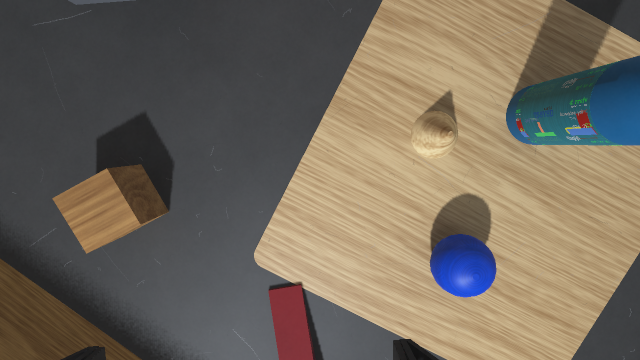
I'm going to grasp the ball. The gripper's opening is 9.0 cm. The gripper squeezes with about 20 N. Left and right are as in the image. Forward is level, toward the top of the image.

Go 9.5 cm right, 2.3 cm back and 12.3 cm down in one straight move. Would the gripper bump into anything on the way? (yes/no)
no
